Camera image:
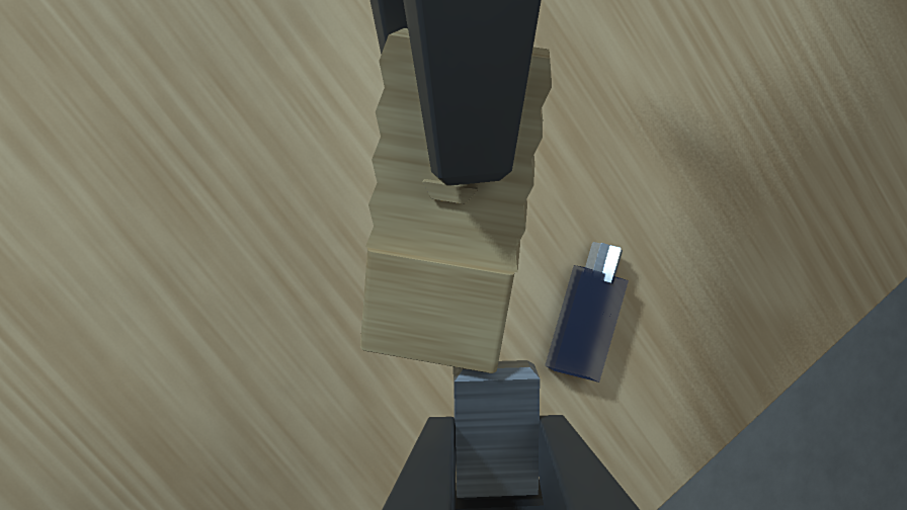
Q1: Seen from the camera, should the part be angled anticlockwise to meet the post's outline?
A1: Yes
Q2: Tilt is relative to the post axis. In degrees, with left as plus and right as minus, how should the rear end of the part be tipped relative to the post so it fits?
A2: +8°
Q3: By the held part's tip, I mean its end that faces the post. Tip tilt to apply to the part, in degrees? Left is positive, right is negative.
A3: -8°
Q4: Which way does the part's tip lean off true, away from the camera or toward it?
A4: Away
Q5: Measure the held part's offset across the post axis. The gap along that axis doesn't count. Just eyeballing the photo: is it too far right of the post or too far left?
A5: It's too far left.
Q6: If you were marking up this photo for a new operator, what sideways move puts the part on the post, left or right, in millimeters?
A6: Right, 12.7 mm
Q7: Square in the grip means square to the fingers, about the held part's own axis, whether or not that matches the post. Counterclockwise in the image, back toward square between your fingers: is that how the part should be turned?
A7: Yes
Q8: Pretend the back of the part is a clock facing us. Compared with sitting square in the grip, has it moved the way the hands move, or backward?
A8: It has moved the way the hands move, 23°.
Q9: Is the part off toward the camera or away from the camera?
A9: away from the camera
